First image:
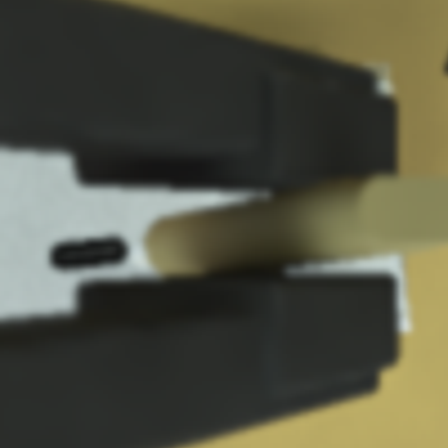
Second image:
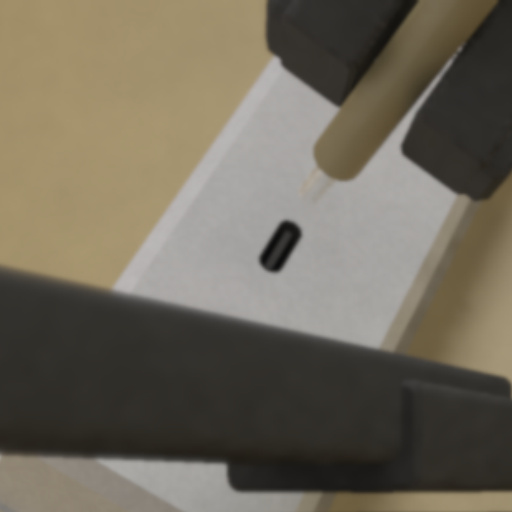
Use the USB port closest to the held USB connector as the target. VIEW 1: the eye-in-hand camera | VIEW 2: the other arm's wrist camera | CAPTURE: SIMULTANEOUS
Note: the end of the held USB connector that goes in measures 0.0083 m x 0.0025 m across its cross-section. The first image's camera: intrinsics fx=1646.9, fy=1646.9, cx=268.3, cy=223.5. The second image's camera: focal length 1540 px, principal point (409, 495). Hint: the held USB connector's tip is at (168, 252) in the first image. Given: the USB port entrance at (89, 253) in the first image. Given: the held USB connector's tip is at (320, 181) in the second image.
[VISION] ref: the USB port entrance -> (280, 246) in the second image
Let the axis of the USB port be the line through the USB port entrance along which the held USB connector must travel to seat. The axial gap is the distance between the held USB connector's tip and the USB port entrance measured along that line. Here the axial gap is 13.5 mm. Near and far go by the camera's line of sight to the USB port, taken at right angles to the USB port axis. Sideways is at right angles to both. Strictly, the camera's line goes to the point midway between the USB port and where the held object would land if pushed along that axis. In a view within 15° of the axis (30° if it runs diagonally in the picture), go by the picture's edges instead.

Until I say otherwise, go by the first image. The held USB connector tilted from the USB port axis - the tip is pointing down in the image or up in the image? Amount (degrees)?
5 deg down

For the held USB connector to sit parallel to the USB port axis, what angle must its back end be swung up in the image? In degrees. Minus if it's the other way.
-5

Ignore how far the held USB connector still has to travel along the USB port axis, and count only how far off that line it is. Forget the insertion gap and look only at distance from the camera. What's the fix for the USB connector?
Move it toward the camera.

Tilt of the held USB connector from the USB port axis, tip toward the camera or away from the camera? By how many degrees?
0 deg

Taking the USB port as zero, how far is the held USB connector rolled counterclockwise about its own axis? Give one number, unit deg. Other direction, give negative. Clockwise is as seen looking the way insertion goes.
-5
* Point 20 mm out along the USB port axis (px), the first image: (186, 255)
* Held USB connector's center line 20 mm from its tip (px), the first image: (282, 232)
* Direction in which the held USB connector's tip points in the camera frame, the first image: [-0.52, 0.09, 0.85]
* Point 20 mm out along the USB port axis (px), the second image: (348, 132)
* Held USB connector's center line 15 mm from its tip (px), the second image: (386, 94)
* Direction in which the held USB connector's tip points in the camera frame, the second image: [-0.49, 0.42, 0.77]
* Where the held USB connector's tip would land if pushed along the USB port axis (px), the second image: (275, 255)
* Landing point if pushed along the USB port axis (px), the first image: (104, 251)

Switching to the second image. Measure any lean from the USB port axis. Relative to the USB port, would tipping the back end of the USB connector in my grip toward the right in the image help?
No

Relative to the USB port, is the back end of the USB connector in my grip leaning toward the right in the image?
Yes
